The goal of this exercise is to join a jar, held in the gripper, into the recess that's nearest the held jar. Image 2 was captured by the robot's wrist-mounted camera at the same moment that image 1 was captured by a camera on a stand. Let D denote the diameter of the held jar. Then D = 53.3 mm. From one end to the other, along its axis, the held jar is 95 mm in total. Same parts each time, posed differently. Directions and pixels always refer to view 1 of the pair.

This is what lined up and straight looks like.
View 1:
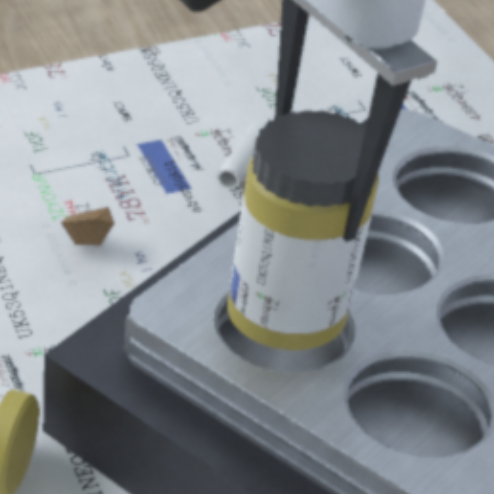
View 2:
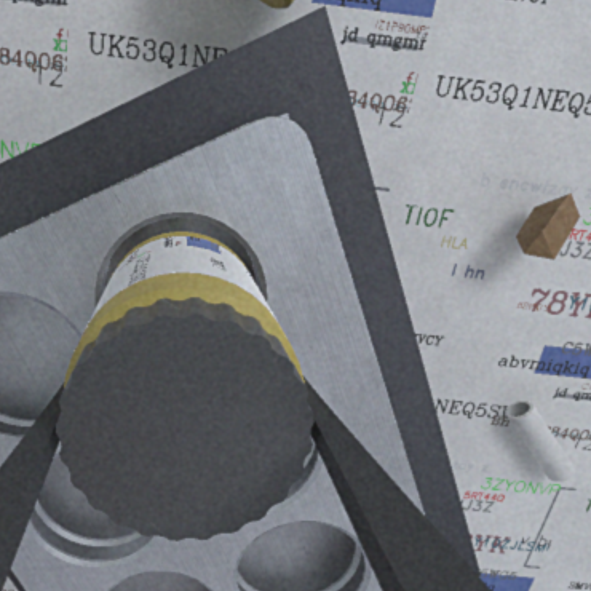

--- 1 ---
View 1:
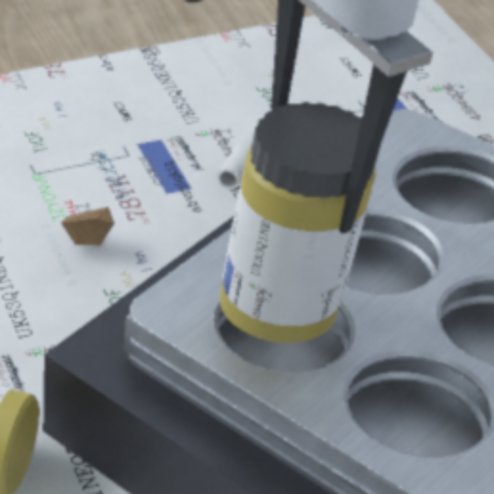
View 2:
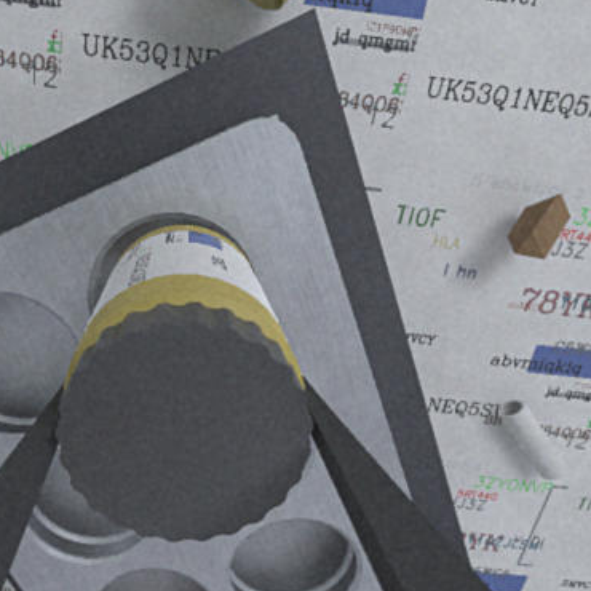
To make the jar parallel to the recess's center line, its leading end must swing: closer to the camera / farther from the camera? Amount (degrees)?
farther, 1°
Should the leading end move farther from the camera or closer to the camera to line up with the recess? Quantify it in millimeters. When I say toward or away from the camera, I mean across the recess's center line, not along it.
closer, 1 mm

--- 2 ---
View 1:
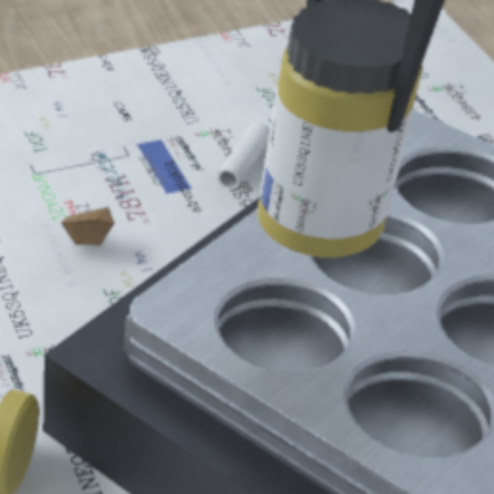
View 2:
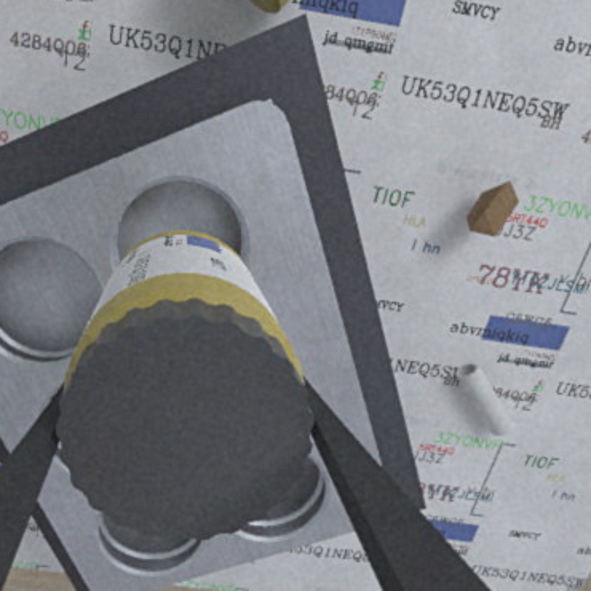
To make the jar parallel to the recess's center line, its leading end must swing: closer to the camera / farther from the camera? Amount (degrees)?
0°
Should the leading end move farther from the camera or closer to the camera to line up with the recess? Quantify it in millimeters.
closer, 6 mm

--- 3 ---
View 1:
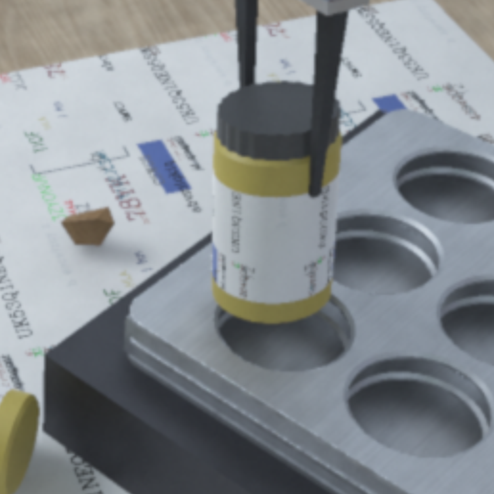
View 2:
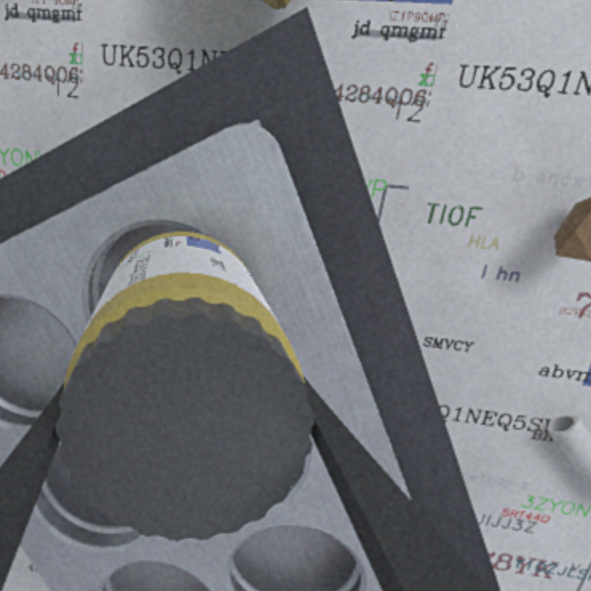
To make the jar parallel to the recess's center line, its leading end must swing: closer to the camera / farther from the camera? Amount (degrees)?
farther, 7°
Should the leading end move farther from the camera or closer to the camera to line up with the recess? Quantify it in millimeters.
closer, 6 mm

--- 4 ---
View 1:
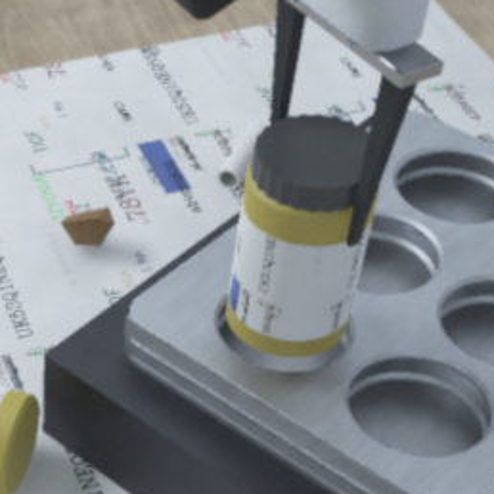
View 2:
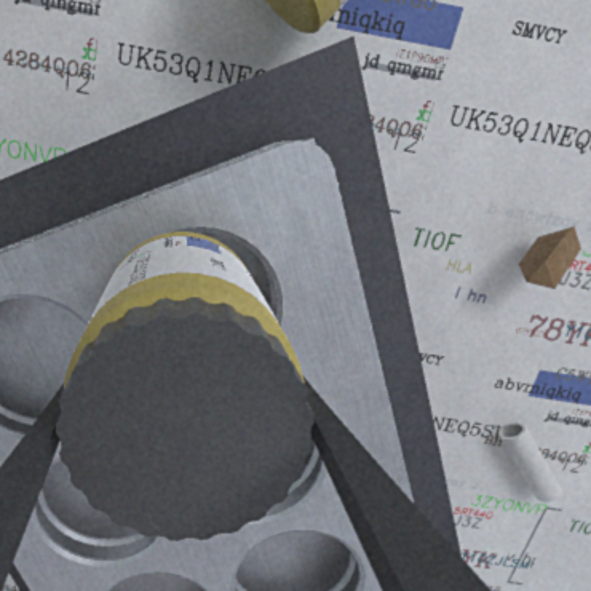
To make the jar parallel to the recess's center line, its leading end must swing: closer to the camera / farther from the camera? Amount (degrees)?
0°
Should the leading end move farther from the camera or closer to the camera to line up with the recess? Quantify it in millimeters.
farther, 9 mm
